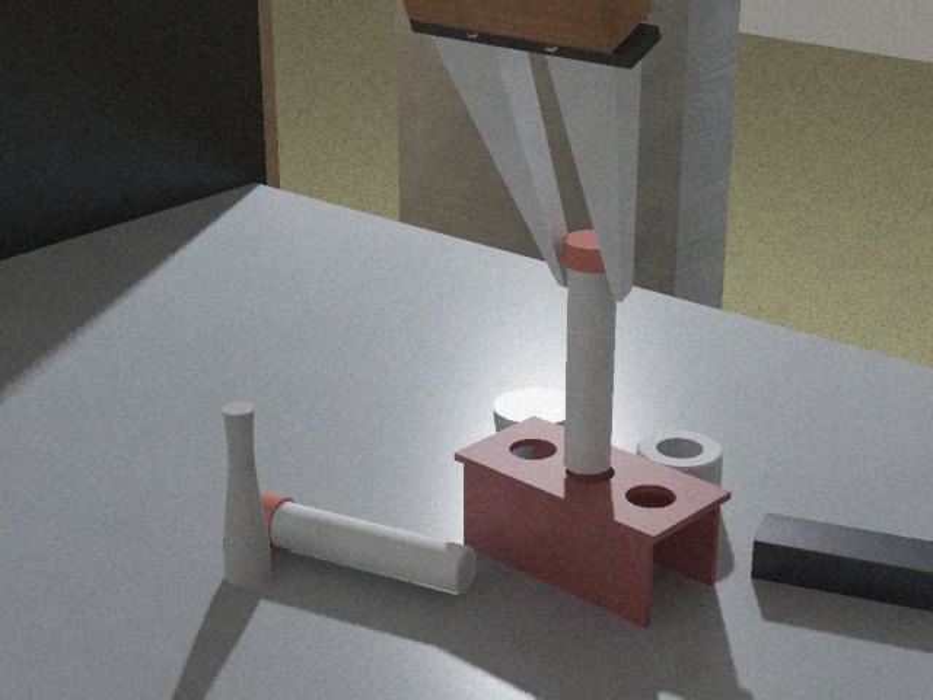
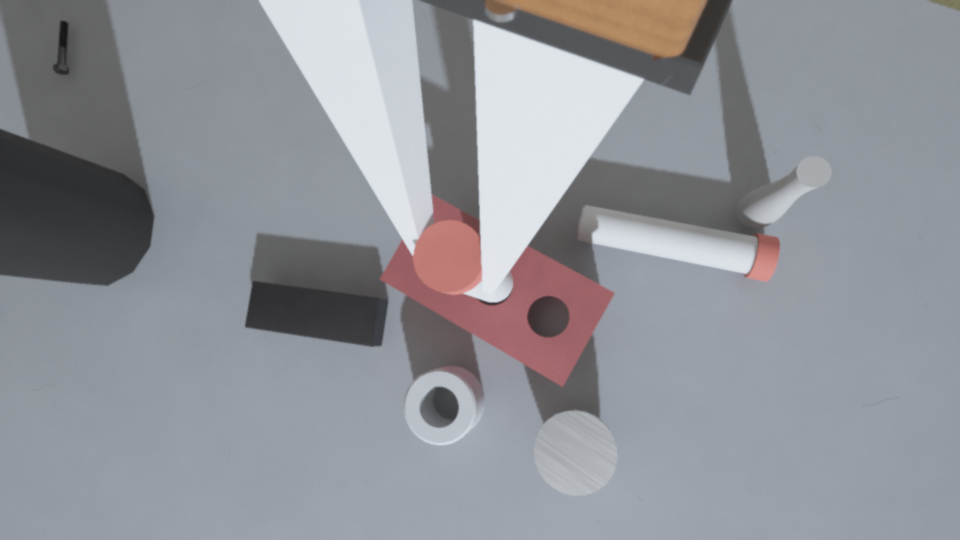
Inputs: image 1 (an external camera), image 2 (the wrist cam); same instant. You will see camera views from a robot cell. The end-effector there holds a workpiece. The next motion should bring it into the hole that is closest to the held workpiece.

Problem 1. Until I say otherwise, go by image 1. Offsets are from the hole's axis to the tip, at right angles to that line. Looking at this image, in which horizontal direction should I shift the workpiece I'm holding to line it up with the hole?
To the right.
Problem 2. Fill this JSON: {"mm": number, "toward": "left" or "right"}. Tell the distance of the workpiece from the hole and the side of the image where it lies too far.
{"mm": 1, "toward": "left"}
